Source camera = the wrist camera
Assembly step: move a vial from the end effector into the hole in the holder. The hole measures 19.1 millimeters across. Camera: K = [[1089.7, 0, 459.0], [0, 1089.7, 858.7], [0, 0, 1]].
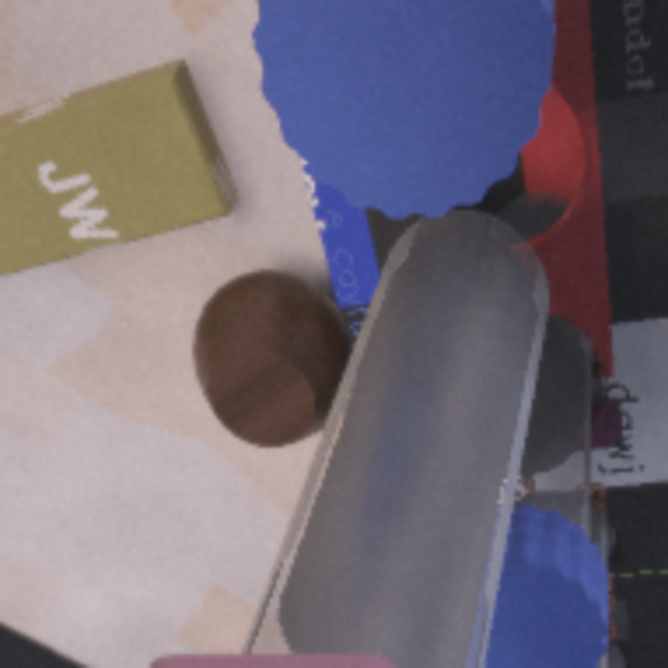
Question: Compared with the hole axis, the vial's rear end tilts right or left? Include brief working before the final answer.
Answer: Tip at [466, 294]
30 mm back along its center line: [415, 479]
If it were straight, that would be at [438, 480]
The difference has a component of 22.8 px left
At about 12.4 px/mm, that's 22.8 / 12.4 = 1.8 mm
Its rear end leans asin(1.8 / 30) = 3° that way, so its tip points right
=> Left
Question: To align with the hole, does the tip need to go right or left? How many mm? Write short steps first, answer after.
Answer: Tip at [466, 294], hole at [500, 169]
Gap along the axis ≈ 28.9 mm
Pushed straight in, it lands at [485, 165]
Its miss has a component of 15.2 px left
Scale that way ≈ 8.9 px/mm
Offset = 15.2 / 8.9 = 1.7 mm
=> Right, 1.7 mm
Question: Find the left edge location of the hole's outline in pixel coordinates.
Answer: [416, 155]
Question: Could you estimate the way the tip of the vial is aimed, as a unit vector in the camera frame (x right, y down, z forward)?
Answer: [0.14, -0.80, 0.58]
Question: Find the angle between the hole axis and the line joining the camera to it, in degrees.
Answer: 22 degrees
